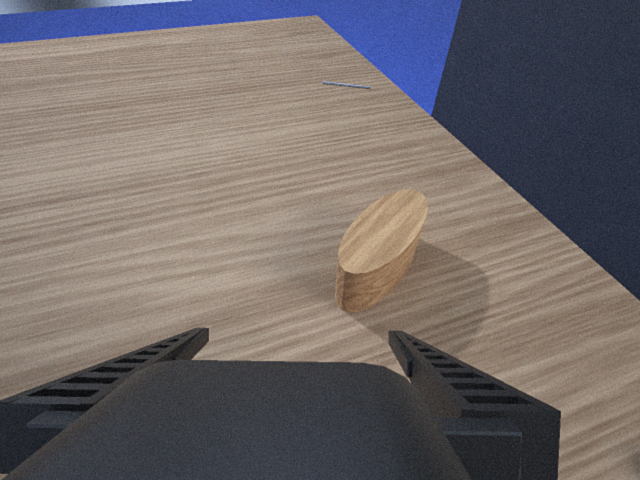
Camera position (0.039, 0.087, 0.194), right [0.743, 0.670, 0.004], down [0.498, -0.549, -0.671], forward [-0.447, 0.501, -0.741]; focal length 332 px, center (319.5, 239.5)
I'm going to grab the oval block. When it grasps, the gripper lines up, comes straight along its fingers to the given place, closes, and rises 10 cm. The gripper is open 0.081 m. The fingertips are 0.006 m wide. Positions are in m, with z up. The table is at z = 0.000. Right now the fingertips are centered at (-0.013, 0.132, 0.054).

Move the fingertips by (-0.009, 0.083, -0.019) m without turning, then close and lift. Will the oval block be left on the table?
No
